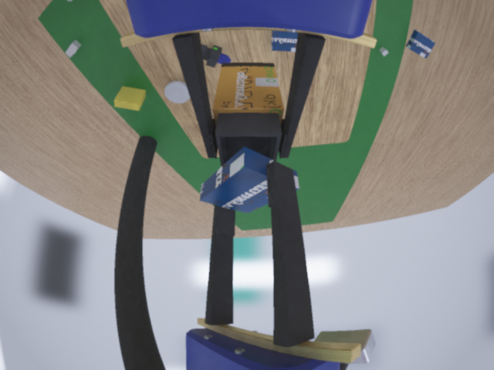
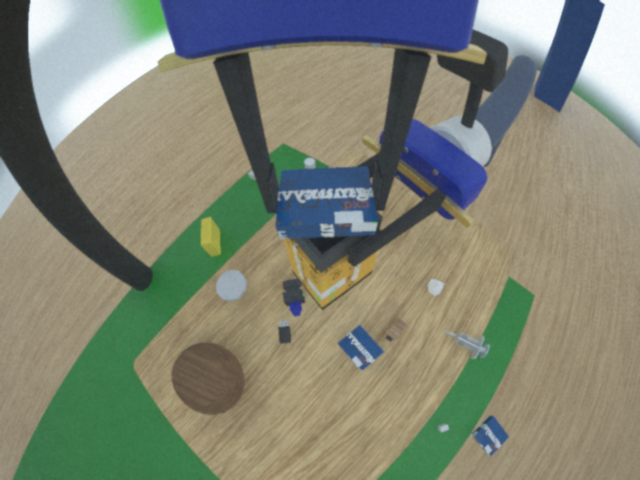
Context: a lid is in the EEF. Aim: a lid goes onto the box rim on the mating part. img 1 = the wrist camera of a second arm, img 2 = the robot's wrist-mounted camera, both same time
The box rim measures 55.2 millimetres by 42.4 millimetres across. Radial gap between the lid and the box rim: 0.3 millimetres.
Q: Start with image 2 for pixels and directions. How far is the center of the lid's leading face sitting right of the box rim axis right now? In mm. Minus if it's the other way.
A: -5.1
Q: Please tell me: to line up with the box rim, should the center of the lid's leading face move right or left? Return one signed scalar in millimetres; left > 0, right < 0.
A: -5.1
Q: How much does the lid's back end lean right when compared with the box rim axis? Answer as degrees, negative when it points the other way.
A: -1.7
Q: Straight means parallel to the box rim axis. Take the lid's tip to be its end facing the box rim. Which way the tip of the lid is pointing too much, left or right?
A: It points too much to the right.
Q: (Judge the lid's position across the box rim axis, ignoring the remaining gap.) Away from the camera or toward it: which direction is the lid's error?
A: Toward the camera.
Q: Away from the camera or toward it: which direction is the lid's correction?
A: Away from the camera.
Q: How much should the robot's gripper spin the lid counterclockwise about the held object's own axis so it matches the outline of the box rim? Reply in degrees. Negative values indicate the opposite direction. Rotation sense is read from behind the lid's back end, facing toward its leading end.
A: 36.1
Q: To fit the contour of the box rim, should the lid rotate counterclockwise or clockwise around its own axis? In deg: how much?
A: counterclockwise, 36.1°
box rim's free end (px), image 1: (248, 159)
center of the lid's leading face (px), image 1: (246, 177)
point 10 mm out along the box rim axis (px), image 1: (248, 170)
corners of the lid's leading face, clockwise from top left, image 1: (201, 184), (244, 146), (296, 170), (247, 198)
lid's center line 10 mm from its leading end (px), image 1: (246, 190)
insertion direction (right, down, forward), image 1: [0.00, -0.87, 0.50]
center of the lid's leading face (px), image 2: (326, 207)
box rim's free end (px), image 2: (333, 216)
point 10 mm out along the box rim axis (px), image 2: (333, 207)
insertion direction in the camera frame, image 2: [0.03, 0.52, 0.85]
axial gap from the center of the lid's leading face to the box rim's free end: 13.0 mm
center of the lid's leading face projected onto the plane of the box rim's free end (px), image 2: (326, 219)
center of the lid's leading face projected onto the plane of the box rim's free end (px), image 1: (246, 163)
